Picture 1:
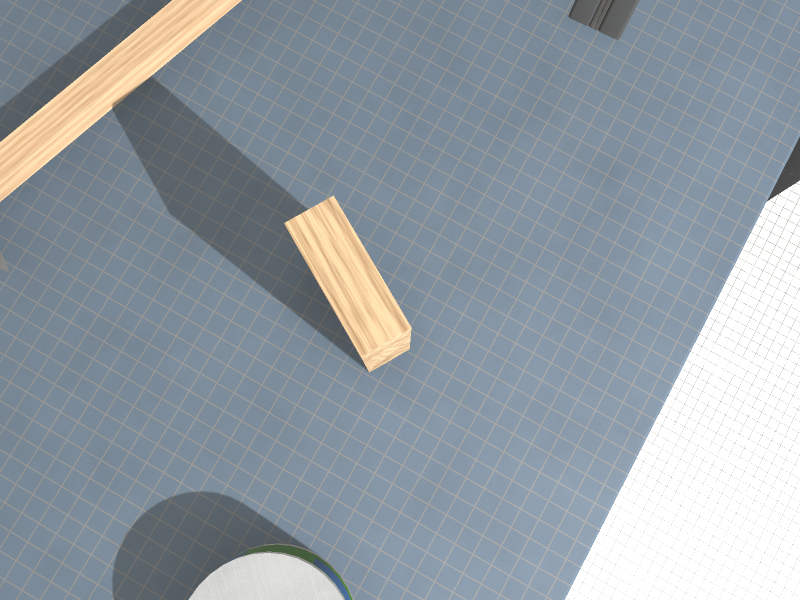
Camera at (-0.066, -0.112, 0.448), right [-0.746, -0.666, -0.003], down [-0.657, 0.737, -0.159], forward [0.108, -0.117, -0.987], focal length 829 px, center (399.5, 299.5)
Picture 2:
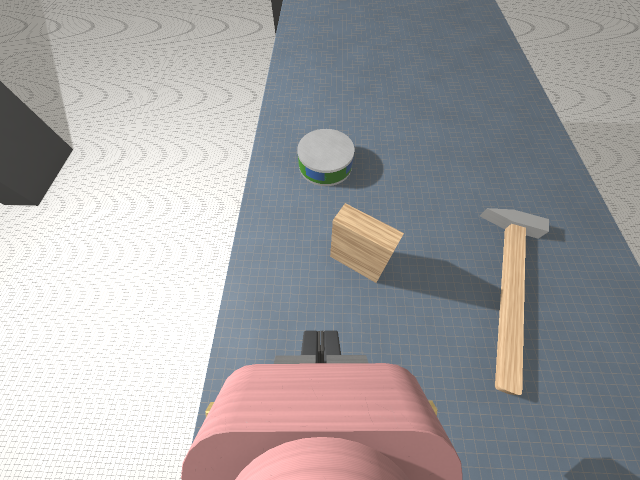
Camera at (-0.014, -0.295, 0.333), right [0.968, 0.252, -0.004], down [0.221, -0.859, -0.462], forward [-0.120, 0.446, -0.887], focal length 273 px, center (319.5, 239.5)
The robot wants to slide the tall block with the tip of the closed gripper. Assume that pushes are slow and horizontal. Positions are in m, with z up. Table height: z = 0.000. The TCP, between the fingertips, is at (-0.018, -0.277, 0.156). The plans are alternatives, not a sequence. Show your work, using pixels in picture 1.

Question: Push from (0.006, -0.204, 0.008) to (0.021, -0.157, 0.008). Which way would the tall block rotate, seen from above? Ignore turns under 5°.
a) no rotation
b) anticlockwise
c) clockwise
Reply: Center of mass: (353, 292)
Path: (415, 217) to (337, 261)
Looking along the push, its line passes 0.026 m right of the center of mass.
Pushing on the right turns it counterclockwise.
Answer: b

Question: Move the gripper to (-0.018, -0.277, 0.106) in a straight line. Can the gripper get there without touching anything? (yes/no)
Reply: Path of the gripper's tip: (599, 16) to (572, 73)
Height above the table: 0.156 m to 0.106 m
Nothing is in the way.
Answer: yes

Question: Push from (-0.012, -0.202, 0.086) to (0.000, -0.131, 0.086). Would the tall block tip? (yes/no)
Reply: Center of mass: (353, 292)
Path: (445, 200) to (320, 301)
The push is 0.086 m up, and the edge of the base is 0.013 m past the center of mass.
Tipping takes table friction over about 0.2, and most tables have more.
Answer: yes

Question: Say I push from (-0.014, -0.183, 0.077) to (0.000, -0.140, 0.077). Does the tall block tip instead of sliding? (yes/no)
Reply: Center of mass: (353, 292)
Path: (420, 240) to (335, 289)
The push is 0.077 m up, and the edge of the base is 0.013 m past the center of mass.
Tipping takes table friction over about 0.2, and most tables have more.
Answer: yes
